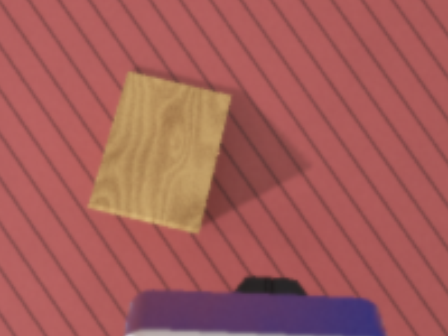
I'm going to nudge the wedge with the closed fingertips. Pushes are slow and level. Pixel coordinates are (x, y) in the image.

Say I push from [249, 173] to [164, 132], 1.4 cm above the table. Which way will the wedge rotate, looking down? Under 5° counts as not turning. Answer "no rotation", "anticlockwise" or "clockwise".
anticlockwise
